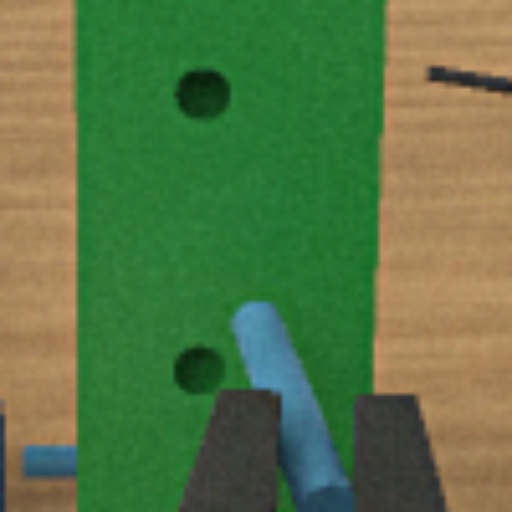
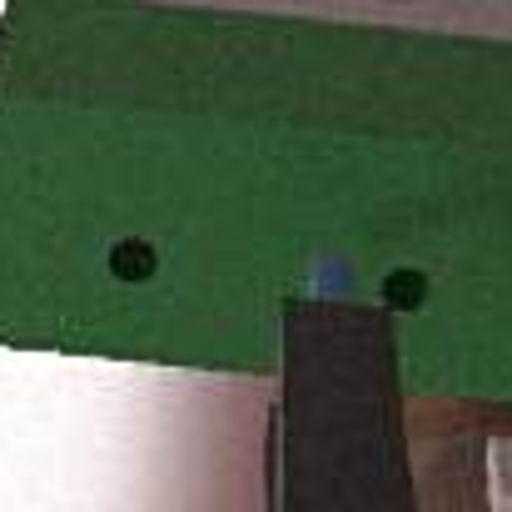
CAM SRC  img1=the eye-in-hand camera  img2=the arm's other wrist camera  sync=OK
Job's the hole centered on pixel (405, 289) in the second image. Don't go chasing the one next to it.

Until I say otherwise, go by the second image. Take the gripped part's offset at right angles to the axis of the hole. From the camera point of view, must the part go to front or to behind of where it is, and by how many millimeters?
To behind, 6.9 mm

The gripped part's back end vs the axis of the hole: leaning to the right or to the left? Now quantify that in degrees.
left, 1.4°
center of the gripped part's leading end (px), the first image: (256, 323)
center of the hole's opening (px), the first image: (199, 371)
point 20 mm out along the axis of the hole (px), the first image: (195, 479)
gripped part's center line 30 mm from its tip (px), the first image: (315, 477)
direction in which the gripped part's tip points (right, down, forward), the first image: [-0.18, -0.20, 0.96]
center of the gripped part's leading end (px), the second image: (332, 271)
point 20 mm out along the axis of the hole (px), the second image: (417, 406)
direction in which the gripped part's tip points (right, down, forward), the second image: [0.03, -0.14, 0.99]
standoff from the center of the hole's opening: 7.0 mm
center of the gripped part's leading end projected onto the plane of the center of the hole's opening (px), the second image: (331, 235)
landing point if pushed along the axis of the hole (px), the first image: (256, 291)

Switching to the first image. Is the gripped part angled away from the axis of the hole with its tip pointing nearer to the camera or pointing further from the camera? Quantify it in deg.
further, 3.0°
